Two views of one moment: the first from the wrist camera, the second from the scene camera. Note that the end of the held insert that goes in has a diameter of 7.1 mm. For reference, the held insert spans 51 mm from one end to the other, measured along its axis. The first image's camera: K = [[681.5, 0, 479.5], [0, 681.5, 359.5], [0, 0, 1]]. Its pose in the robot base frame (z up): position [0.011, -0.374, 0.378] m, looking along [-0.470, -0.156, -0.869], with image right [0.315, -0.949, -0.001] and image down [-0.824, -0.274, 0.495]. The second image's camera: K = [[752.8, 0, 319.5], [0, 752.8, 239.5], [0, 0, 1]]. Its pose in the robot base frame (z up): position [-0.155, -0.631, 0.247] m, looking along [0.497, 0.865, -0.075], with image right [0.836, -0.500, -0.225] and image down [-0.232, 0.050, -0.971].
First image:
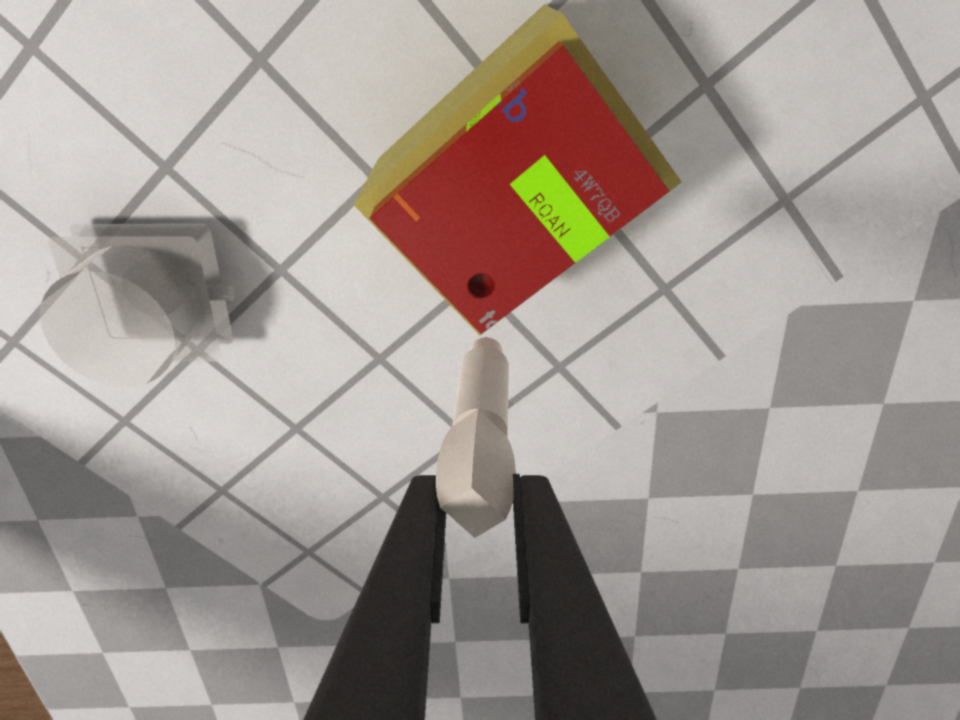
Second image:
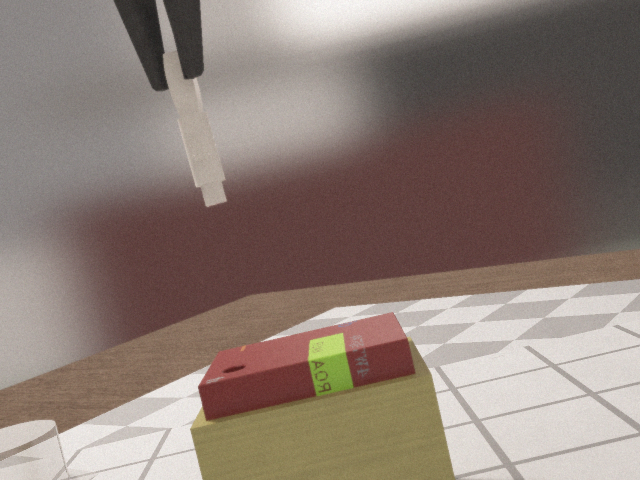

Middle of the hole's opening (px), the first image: (481, 286)
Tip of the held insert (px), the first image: (486, 350)
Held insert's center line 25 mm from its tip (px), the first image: (481, 416)
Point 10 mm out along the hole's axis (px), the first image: (481, 300)
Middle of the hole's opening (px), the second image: (234, 368)
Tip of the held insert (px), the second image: (216, 203)
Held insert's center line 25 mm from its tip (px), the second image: (196, 131)
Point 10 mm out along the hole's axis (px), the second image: (227, 339)
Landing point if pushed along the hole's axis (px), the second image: (254, 360)
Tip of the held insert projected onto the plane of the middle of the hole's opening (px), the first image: (484, 259)

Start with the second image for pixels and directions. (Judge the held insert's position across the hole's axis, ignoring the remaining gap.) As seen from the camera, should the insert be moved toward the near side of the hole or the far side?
near

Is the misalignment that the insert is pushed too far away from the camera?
Yes

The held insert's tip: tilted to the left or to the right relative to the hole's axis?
Right
